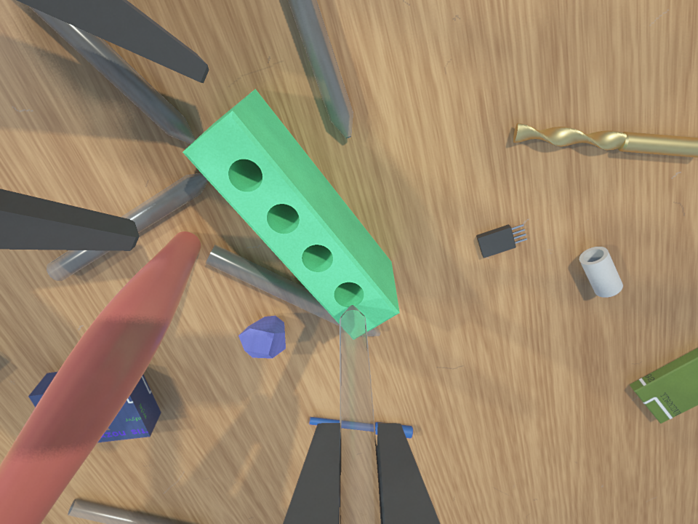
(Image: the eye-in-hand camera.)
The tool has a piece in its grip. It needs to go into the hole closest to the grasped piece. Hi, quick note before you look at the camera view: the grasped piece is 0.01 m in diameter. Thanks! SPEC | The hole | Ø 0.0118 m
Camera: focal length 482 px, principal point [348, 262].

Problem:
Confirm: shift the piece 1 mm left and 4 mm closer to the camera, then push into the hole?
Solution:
Yes. It's already straight, so go ahead.
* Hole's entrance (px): [349, 294]
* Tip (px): [352, 307]
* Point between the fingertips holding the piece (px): [358, 436]
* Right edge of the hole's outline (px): [363, 294]
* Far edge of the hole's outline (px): [349, 307]
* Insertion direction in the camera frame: [0.00, -0.48, 0.88]
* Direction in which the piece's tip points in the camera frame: [-0.02, -0.48, 0.88]
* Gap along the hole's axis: 2 mm
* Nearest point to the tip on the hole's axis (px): [349, 298]
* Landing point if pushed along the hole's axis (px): [352, 304]
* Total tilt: 1.0°
